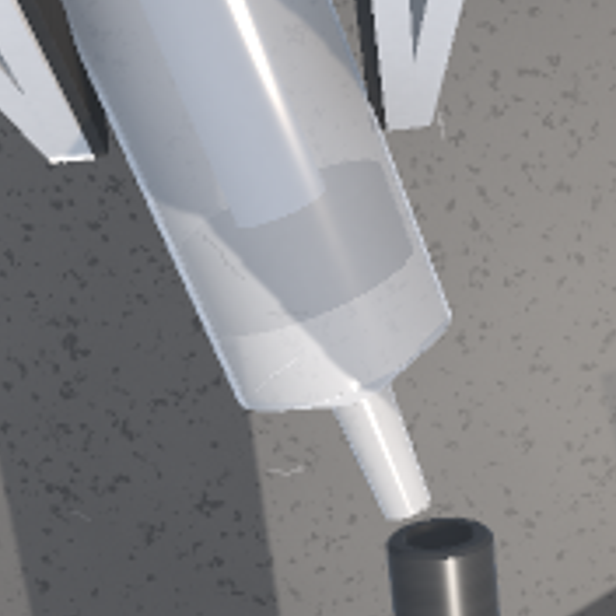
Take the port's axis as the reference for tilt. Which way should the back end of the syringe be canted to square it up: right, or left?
It should be canted right.
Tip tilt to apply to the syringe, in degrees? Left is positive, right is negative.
+16°
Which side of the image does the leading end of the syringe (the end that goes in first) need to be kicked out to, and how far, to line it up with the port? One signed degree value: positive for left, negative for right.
16°
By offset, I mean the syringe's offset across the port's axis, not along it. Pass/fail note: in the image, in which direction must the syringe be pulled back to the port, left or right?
Right
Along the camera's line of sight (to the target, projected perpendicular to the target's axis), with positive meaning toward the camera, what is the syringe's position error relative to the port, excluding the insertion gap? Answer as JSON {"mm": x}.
{"mm": 1.4}
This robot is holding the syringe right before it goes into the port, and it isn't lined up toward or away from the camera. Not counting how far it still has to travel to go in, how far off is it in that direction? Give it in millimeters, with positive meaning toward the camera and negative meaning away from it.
+1.4 mm
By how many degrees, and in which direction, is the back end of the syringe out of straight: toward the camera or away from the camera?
4°, toward the camera
